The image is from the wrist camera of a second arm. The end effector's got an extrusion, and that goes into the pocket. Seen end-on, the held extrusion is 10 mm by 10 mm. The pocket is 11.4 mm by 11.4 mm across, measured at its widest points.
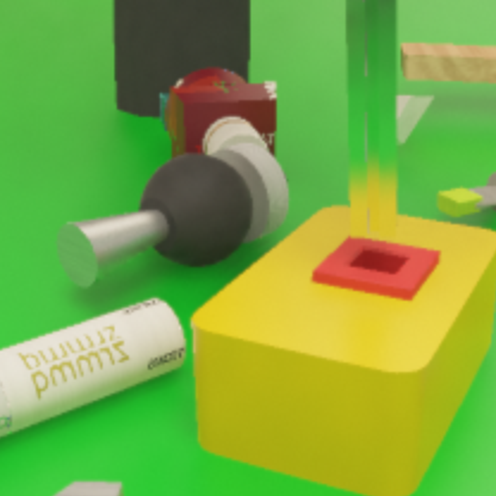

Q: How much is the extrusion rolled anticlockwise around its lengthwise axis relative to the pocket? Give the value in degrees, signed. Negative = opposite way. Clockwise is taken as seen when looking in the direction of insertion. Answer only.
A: 17.4
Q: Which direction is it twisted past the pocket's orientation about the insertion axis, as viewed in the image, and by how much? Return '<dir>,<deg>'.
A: counterclockwise,17.4
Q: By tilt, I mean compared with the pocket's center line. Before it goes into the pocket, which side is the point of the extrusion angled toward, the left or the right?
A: It's angled toward the right.
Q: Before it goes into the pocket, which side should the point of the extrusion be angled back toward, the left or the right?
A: It should be angled back toward the left.
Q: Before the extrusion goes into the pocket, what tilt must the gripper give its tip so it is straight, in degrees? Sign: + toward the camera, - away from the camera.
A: +8.0°
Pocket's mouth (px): [378, 259]
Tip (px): [374, 225]
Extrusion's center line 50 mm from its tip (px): [372, 9]
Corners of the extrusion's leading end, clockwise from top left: [353, 215], [396, 215], [396, 237], [350, 236]
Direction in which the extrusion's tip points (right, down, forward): [0.03, 0.88, 0.48]
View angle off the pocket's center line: 66.6°
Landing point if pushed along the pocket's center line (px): [372, 263]
